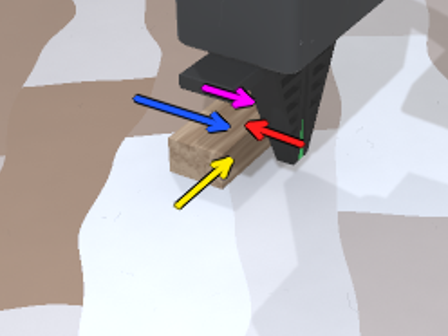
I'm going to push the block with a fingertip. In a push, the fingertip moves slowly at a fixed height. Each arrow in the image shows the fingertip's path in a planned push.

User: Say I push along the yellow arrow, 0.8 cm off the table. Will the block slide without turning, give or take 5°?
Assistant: No
